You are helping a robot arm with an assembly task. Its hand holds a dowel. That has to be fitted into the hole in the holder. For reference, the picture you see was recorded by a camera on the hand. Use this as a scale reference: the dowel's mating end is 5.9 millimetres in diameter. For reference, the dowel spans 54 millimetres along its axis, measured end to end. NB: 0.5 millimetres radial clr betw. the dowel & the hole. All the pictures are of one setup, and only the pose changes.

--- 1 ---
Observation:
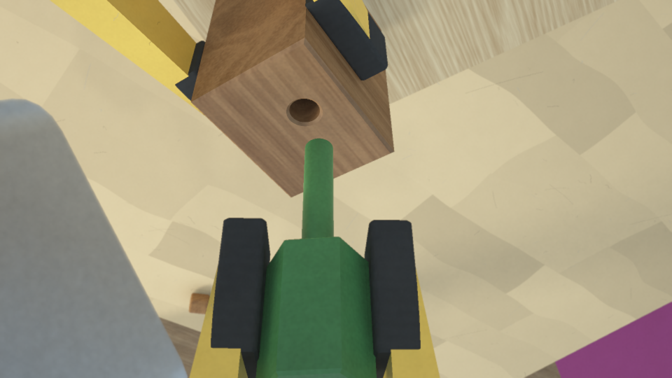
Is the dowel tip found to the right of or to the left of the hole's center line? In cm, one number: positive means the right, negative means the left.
0.34
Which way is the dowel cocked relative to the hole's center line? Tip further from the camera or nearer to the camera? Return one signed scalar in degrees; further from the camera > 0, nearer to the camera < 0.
0.0
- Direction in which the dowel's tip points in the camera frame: [-0.01, -0.74, 0.67]

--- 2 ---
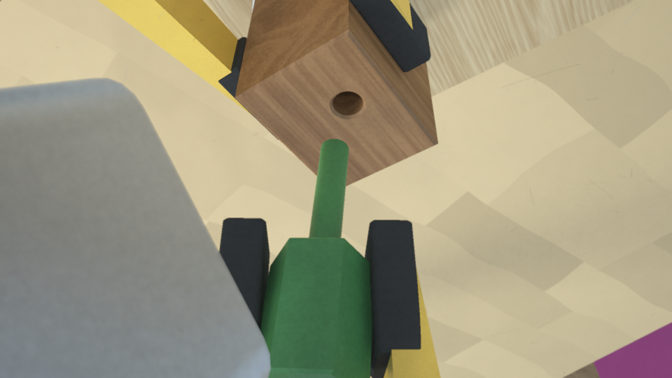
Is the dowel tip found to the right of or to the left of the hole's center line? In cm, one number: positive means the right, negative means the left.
-0.26
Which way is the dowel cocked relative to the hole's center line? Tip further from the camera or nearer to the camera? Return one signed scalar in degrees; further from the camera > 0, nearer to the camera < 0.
0.1
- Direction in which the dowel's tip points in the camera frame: [0.08, -0.73, 0.67]

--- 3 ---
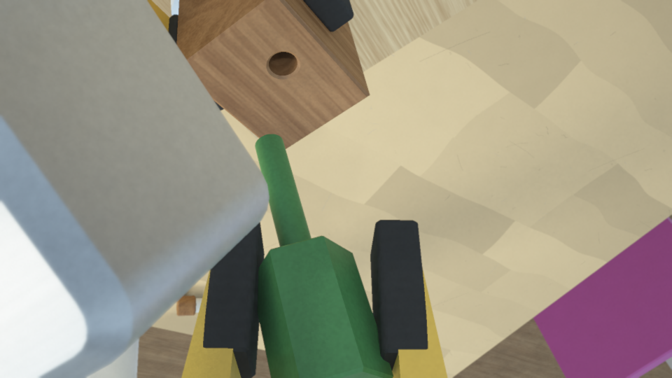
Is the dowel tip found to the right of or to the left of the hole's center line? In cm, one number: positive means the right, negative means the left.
-0.54
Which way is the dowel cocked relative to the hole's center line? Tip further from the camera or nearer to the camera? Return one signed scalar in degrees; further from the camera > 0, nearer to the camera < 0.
-5.2
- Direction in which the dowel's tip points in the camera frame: [-0.26, -0.77, 0.59]

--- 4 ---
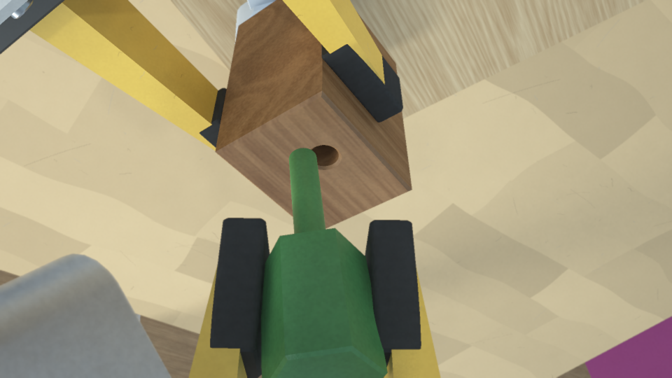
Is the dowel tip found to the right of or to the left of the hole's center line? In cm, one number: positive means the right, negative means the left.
-0.48
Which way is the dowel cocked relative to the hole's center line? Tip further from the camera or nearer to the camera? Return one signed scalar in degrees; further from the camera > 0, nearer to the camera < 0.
6.9
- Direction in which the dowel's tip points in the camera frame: [-0.10, -0.65, 0.75]

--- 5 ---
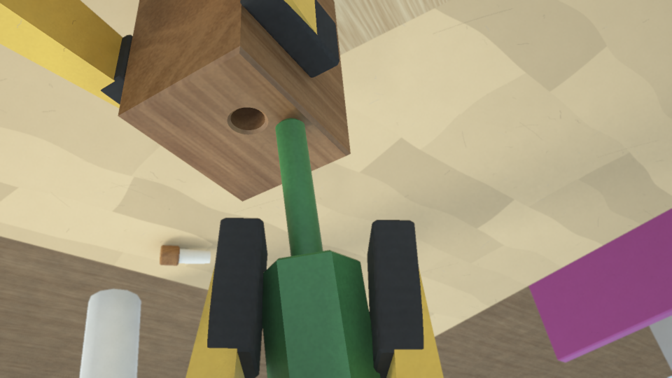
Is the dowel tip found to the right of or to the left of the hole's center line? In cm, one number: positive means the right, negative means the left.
0.83
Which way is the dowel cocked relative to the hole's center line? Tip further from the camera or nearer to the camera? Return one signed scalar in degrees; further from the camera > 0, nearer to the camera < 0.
-9.3
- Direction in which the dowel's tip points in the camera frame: [-0.15, -0.90, 0.42]

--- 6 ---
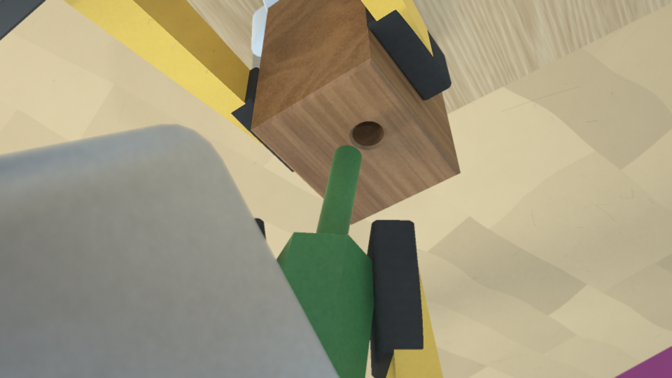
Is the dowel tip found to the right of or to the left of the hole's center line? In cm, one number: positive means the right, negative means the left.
-0.44
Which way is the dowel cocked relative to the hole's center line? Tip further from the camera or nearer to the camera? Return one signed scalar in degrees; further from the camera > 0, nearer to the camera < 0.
2.6
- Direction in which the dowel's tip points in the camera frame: [0.14, -0.68, 0.72]

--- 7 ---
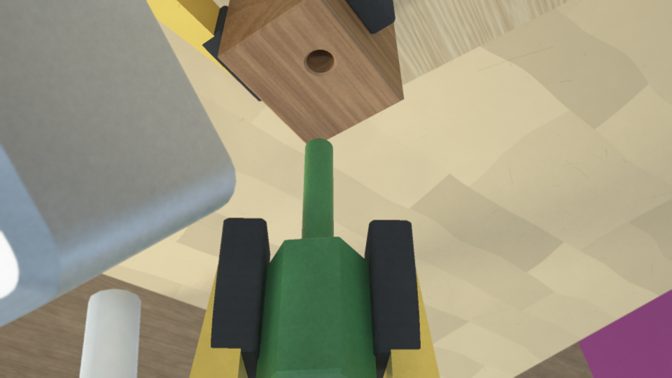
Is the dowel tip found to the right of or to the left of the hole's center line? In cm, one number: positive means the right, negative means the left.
0.00
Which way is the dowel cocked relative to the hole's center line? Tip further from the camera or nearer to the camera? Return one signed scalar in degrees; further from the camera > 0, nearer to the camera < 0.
0.0
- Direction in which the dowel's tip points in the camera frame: [-0.01, -0.74, 0.67]

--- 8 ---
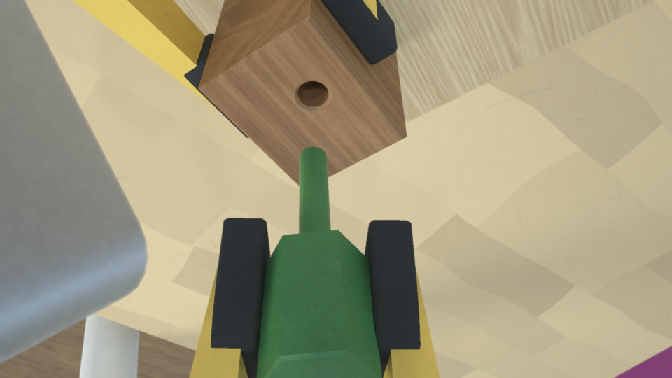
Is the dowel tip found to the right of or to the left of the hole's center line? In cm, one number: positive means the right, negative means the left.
0.07
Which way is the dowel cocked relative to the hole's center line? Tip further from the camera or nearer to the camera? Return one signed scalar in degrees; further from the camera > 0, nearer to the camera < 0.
2.8
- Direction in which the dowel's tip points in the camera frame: [-0.04, -0.66, 0.75]
